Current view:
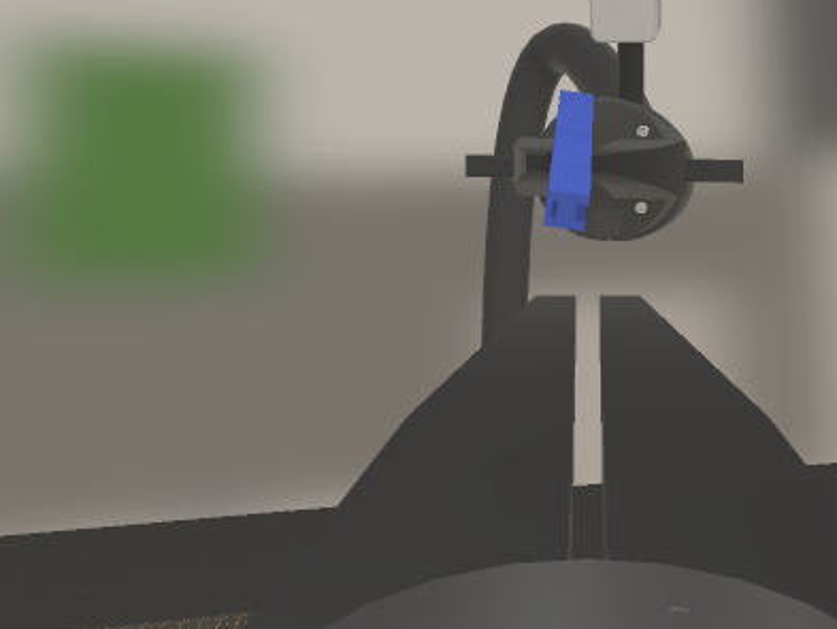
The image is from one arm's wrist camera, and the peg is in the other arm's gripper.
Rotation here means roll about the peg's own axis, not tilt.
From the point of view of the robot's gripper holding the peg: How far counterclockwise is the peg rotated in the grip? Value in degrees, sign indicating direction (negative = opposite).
+12.3
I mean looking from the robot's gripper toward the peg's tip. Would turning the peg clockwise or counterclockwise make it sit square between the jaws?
clockwise
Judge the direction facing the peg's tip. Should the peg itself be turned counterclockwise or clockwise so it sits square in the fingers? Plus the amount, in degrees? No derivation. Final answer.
12.3° counterclockwise
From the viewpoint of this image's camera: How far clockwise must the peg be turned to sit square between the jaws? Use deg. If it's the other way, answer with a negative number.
-12.3
